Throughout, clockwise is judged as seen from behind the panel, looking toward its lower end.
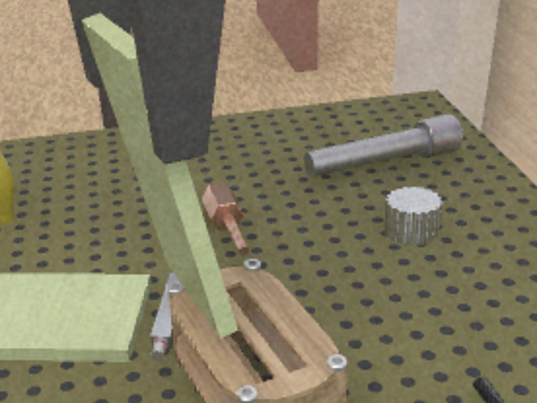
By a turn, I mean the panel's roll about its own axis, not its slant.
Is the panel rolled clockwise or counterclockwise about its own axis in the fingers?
Clockwise
